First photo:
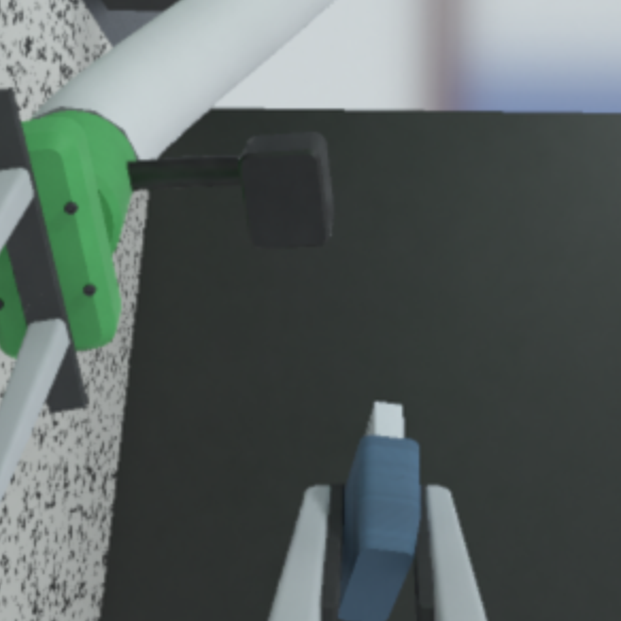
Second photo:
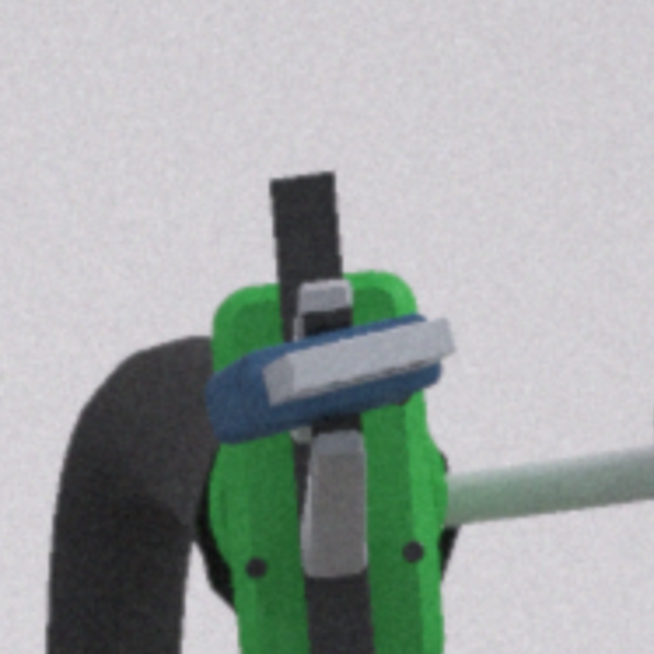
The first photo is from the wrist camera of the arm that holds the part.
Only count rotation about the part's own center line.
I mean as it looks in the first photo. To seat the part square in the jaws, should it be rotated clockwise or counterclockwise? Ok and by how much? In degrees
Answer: counterclockwise, 11°
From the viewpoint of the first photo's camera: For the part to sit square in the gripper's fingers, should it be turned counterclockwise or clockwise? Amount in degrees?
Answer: counterclockwise, 11°
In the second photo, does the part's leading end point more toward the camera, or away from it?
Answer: toward
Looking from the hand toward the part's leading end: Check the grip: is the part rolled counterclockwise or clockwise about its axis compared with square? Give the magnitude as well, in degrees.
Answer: clockwise, 11°
